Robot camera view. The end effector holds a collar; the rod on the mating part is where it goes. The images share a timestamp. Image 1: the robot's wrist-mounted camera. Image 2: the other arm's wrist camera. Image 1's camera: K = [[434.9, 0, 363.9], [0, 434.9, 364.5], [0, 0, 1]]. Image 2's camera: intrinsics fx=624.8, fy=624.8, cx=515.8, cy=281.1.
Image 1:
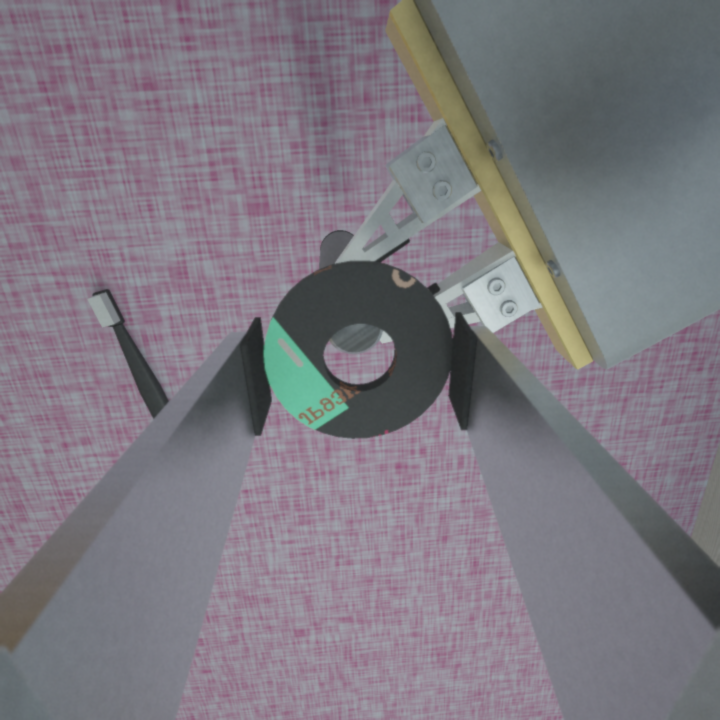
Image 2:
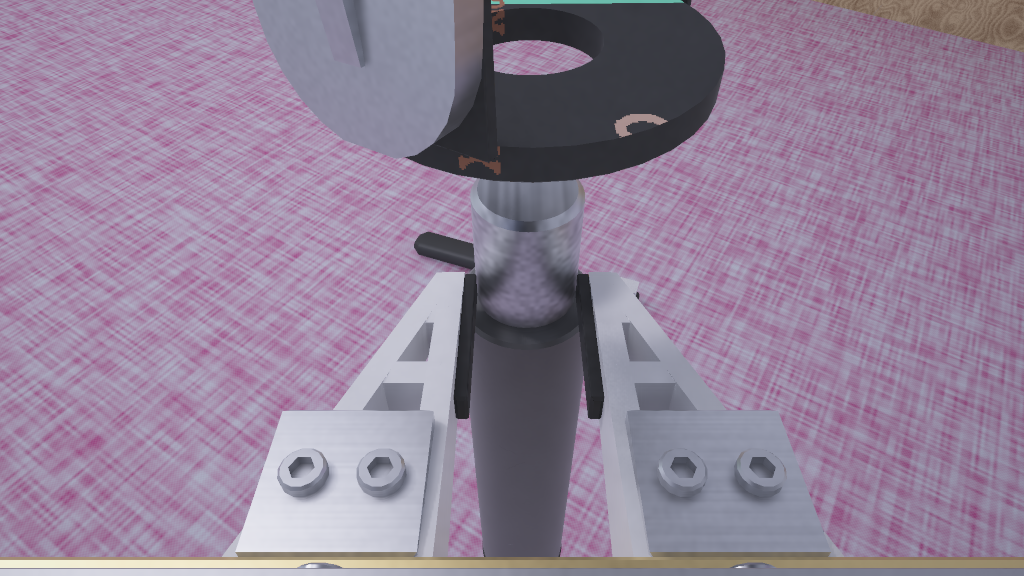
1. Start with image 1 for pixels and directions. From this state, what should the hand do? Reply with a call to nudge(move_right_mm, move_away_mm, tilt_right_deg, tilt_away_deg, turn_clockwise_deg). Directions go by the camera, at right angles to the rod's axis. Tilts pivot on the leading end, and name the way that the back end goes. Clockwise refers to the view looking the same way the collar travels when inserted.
nudge(0.0, 0.0, 0, -1, 0)
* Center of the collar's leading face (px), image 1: (359,352)
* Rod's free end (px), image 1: (354,328)
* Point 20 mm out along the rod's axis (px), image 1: (359,356)
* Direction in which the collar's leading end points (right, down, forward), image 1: [-0.08, -0.41, 0.91]
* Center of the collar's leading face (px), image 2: (529,72)
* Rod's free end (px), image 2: (527,188)
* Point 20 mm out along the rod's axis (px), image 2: (530,49)
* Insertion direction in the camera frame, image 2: [0.00, 0.69, 0.72]
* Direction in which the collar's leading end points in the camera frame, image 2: [0.01, 0.69, 0.72]
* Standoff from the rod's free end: 17.1 mm
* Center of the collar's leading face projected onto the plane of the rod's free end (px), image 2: (527,188)
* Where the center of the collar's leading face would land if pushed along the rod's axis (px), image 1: (354,328)
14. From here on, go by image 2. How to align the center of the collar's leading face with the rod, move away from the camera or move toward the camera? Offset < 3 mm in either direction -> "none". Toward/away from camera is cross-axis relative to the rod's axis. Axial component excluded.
none
